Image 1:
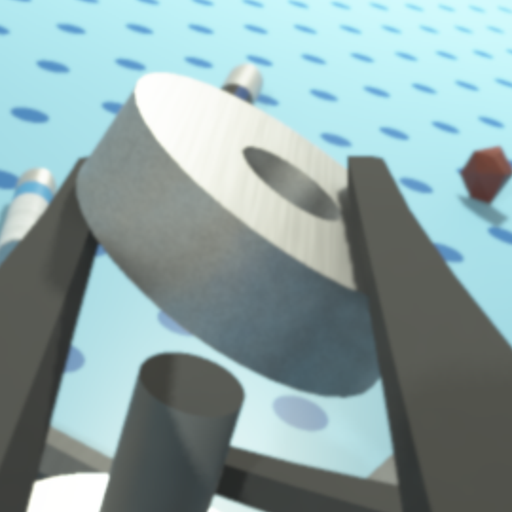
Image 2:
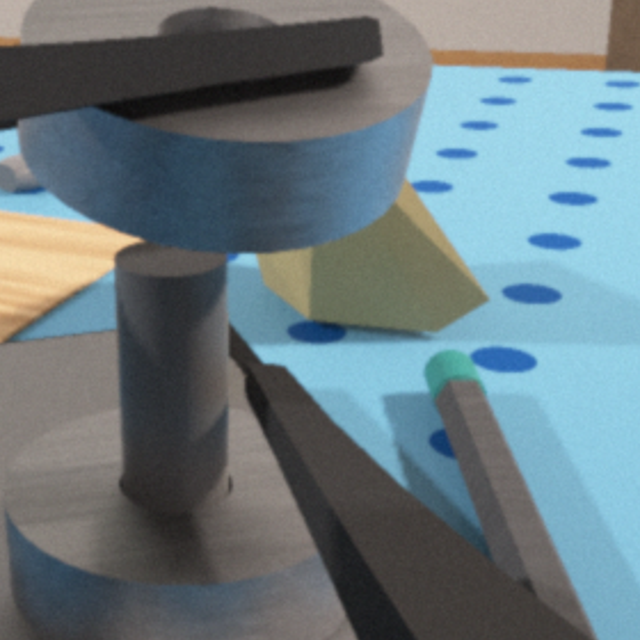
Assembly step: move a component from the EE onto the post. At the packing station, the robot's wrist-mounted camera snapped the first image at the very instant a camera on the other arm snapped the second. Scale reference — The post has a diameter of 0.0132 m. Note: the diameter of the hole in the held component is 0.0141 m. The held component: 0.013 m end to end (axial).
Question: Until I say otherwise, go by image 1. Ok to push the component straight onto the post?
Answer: Not yet. Swing the component's top 17.6° to the left and 2.9° nearer to the camera, pivoting on its lower end. Shift the component 5 mm nearer to the camera. Then guide it straight on.
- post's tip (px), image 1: (192, 382)
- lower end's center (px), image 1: (230, 268)
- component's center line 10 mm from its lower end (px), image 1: (276, 203)
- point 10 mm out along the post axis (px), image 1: (214, 309)
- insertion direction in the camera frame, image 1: [-0.27, 0.93, 0.25]
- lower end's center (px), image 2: (208, 141)
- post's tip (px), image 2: (170, 256)
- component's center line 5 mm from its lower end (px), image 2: (213, 103)
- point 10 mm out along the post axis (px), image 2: (168, 173)
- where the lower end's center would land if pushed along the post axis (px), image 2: (209, 253)
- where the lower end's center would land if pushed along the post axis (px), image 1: (201, 364)

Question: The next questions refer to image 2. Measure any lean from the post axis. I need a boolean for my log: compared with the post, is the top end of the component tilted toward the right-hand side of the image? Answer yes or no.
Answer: yes

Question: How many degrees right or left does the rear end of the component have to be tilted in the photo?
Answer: 7.1° left.
